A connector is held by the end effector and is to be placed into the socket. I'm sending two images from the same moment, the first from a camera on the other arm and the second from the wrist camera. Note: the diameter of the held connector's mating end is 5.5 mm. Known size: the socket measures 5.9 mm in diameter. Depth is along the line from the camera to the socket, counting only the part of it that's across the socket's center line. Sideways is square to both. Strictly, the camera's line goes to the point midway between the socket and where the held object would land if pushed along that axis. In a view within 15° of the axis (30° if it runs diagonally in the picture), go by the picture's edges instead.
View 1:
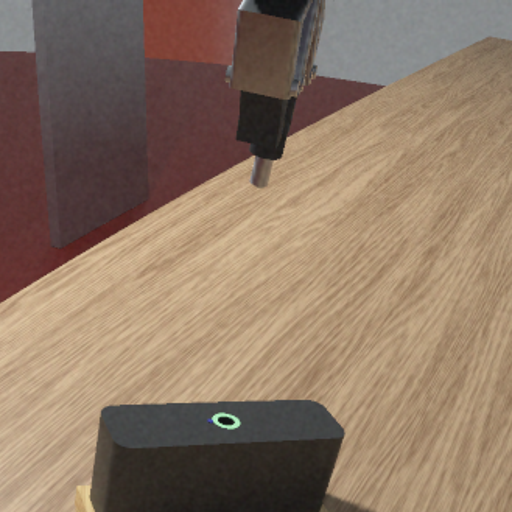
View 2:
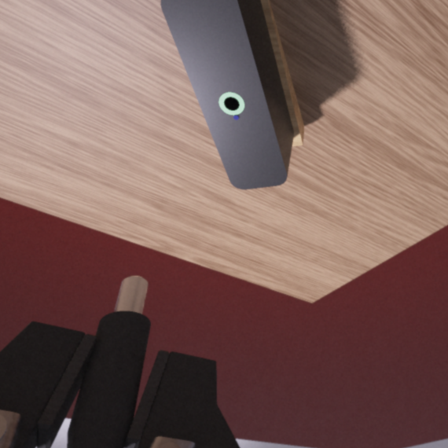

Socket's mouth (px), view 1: [226, 421]
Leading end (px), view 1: [258, 185]
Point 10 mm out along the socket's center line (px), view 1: [232, 395]
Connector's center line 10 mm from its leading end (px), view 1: [265, 155]
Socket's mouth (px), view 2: [231, 103]
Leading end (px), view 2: [135, 281]
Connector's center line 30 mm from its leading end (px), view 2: [102, 423]
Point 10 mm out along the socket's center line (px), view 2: [225, 116]
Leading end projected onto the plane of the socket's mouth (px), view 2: [216, 112]
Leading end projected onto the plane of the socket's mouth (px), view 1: [211, 410]

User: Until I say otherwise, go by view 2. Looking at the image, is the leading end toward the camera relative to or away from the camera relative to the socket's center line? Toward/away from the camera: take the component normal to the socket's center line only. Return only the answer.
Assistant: Away

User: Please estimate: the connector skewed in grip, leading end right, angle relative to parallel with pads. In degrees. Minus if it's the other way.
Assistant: -10

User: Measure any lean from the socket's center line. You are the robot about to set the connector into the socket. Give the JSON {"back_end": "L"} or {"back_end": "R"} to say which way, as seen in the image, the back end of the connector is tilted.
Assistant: {"back_end": "R"}

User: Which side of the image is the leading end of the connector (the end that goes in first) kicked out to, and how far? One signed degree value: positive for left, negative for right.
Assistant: 10°

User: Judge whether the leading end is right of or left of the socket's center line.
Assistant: Left
